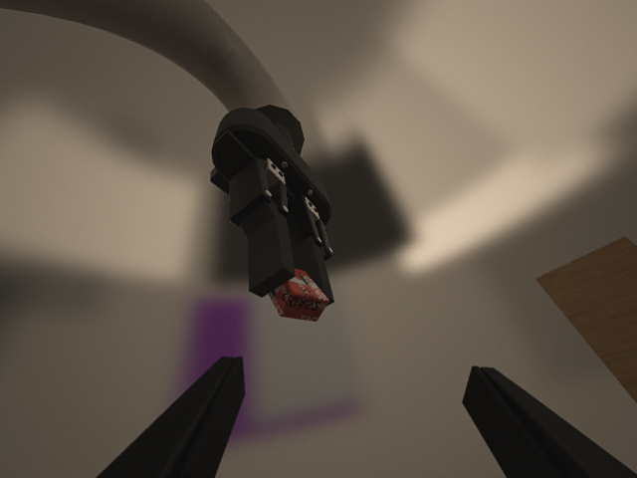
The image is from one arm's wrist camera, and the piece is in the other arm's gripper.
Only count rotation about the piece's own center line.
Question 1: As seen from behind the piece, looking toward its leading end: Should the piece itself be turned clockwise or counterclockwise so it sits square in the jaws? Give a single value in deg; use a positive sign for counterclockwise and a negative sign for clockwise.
15
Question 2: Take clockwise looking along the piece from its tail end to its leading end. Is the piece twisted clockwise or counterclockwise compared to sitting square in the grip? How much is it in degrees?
15° clockwise
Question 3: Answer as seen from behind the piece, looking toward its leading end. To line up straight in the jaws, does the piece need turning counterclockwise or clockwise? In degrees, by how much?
15° counterclockwise
